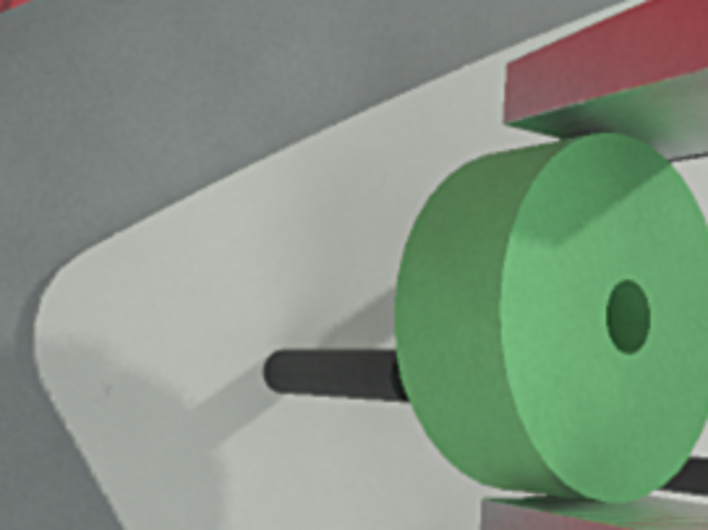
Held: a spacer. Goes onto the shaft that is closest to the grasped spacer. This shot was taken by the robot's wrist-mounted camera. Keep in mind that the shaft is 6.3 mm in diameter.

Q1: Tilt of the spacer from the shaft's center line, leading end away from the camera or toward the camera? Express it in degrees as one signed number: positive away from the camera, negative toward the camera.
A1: -7.8

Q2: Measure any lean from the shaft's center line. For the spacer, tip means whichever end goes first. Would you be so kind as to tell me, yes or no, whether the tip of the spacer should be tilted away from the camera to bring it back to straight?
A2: Yes

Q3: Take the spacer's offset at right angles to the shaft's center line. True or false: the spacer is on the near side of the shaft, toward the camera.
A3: False

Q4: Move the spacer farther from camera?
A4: No

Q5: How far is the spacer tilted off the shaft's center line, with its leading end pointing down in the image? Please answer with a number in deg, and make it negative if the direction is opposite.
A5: 0.3

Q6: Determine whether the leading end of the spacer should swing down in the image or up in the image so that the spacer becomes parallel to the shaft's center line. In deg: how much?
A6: up, 0.3 degrees

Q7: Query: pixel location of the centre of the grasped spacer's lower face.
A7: [522, 320]

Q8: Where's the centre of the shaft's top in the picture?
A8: [414, 375]

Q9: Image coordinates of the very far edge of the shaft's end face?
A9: [436, 375]

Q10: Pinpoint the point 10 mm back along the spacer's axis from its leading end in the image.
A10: [593, 318]

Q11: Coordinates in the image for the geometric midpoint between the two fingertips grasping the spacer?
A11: [572, 317]

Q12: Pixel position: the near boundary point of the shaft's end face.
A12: [390, 376]

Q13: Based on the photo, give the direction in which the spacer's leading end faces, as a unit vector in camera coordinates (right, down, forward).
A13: [-0.77, -0.02, 0.64]

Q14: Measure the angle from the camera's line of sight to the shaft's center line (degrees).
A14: 33.6 degrees

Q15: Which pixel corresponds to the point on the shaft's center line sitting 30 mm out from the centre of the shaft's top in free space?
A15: [601, 382]

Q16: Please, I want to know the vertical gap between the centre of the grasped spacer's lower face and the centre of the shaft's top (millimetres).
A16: 9.4 mm

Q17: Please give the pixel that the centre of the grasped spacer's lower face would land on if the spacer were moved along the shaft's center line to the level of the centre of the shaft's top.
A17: [470, 322]

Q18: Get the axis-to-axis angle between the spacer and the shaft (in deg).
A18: 7.8 degrees
